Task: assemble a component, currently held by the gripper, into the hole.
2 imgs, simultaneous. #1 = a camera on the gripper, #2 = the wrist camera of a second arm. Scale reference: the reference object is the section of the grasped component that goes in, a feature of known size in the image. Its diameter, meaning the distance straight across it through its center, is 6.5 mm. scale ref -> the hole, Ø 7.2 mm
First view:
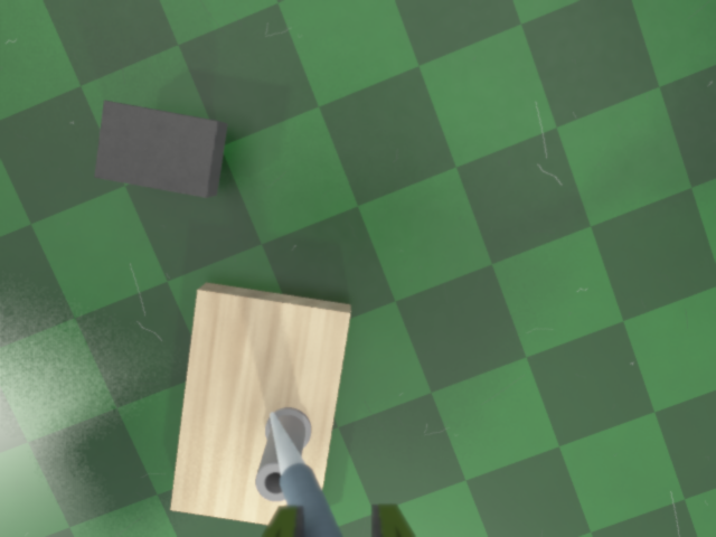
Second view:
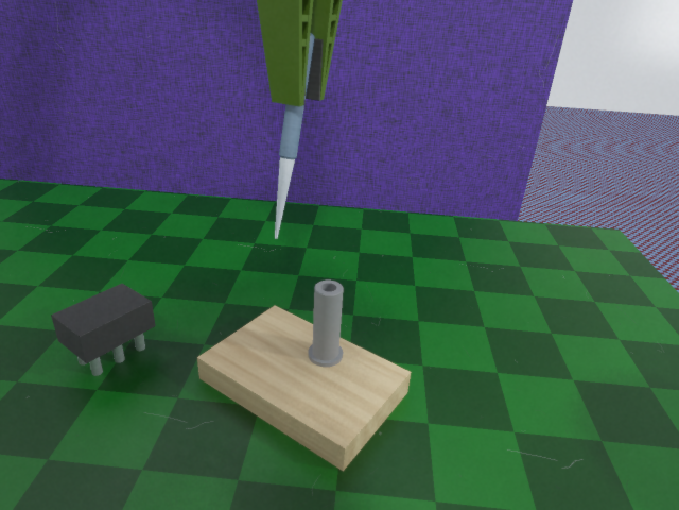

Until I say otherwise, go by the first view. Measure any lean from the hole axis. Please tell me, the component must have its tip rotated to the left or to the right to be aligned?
To the right.
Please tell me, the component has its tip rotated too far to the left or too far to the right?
Too far to the left.
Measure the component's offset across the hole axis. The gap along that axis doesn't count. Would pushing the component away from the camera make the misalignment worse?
No
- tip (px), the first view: [272, 414]
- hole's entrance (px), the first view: [275, 483]
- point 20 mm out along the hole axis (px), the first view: [267, 519]
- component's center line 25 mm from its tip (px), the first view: [287, 454]
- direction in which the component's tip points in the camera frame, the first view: [-0.26, -0.14, 0.96]
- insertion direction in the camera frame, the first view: [0.01, -0.14, 0.99]
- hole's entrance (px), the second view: [328, 287]
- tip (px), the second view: [275, 238]
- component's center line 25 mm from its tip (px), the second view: [283, 184]
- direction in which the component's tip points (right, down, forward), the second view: [-0.17, 0.95, 0.26]
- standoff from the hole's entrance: 16.2 mm
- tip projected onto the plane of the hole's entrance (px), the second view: [276, 268]
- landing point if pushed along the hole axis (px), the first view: [278, 393]
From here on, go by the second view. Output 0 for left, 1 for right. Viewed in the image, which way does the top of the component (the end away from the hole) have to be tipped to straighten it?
0
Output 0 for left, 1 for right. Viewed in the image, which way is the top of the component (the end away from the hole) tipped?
1
